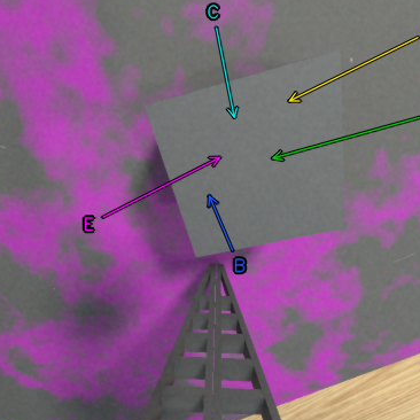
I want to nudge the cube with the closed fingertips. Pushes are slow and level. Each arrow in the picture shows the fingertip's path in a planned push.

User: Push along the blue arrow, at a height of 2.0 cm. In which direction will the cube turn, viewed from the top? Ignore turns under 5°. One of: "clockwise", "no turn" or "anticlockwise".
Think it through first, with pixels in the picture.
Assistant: The push goes from (232, 250) to (209, 196).
In the picture, it goes mostly up.
The center of mass is at (247, 153).
The push's line passes left of the center of mass.
Pushing up, left of the center of mass, turns it clockwise.
Answer: clockwise
